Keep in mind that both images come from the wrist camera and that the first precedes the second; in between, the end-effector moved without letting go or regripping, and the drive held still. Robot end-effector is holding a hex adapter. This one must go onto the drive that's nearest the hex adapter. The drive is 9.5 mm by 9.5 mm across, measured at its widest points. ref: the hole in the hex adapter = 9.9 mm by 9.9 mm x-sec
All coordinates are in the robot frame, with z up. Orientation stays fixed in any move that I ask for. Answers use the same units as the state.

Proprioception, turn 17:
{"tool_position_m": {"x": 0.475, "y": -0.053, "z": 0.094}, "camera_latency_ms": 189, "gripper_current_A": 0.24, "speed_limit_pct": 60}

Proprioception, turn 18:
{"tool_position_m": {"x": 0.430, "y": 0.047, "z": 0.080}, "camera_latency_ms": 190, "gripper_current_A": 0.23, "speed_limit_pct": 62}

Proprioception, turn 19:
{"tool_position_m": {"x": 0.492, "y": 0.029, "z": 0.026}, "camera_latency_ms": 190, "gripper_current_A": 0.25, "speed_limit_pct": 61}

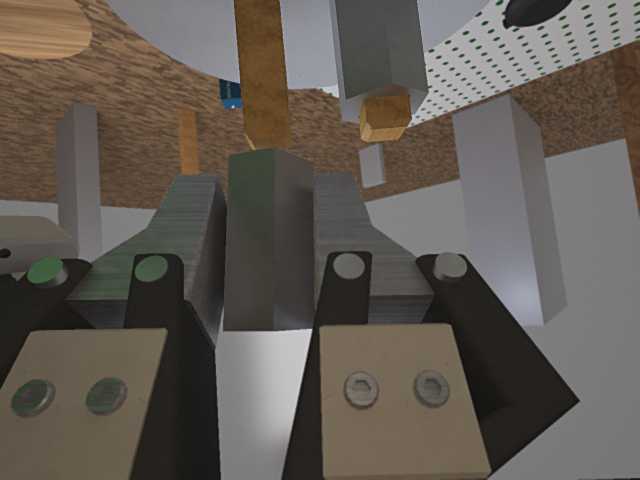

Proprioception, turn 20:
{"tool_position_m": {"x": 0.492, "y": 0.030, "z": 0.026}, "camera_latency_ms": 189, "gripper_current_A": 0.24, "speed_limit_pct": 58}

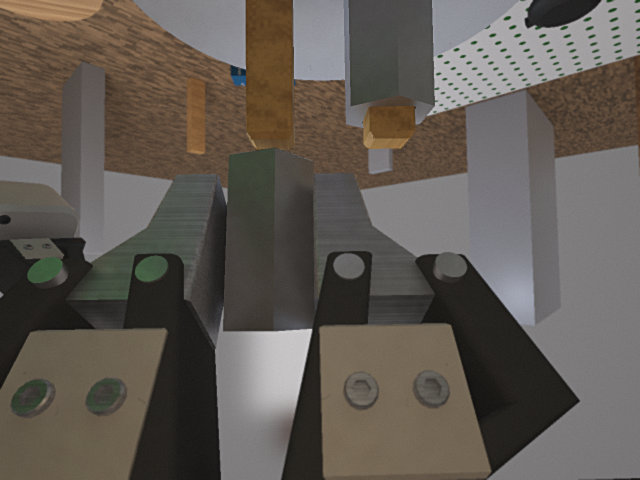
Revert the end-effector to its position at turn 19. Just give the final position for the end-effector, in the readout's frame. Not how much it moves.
{"x": 0.492, "y": 0.029, "z": 0.026}

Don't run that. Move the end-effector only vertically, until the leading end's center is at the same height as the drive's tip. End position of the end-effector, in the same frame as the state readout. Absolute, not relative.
{"x": 0.492, "y": 0.030, "z": 0.022}

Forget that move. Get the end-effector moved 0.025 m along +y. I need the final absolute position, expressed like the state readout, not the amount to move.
{"x": 0.492, "y": 0.055, "z": 0.026}
